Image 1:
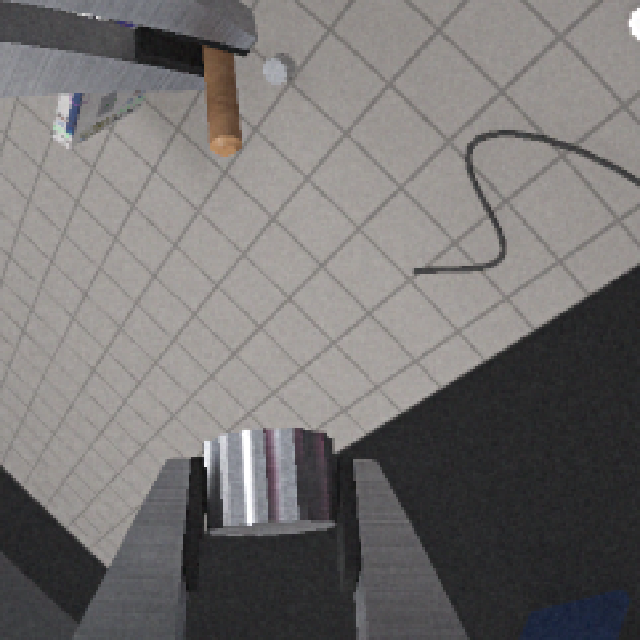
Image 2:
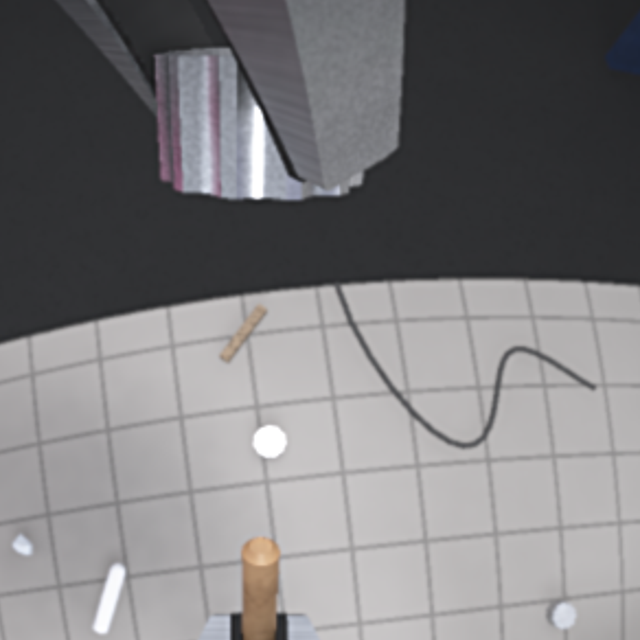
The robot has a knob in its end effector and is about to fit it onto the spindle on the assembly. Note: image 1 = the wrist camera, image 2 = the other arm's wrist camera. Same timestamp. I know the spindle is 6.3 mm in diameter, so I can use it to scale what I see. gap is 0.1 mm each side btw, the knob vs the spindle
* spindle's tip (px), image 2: x=260, y=545
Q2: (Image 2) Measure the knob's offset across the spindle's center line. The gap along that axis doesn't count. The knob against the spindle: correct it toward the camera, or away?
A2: toward the camera
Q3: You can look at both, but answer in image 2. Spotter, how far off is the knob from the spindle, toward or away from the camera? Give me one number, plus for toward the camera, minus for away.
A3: -3.2 mm
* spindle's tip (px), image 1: x=226, y=151
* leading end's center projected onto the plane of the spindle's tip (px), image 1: x=242, y=153
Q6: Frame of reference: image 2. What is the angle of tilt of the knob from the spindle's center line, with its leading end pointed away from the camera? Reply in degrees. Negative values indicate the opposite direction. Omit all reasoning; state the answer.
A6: 1
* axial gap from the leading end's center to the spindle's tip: 0.0569 m
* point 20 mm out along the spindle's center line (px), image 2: x=262, y=446
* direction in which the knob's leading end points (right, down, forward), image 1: [-0.05, -0.98, 0.19]
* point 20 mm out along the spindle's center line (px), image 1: x=233, y=242
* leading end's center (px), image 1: x=267, y=443
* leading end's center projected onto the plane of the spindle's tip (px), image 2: x=257, y=531
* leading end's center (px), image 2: x=261, y=173
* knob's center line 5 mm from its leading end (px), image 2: x=262, y=131
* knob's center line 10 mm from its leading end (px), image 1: x=271, y=502
